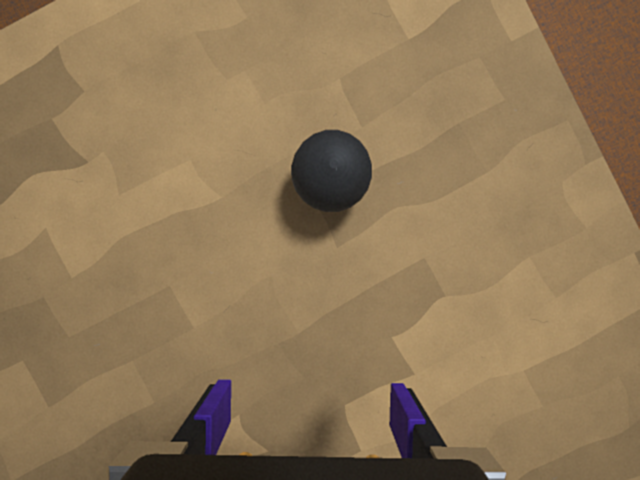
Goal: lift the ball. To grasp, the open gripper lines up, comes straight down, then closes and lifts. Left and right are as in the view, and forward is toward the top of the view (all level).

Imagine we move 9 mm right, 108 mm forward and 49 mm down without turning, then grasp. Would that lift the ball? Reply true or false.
true

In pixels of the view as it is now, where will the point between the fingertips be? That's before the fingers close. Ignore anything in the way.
[326, 180]

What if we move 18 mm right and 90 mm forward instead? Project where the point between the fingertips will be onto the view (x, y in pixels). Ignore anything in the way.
[351, 205]

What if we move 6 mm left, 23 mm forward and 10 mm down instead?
[297, 344]
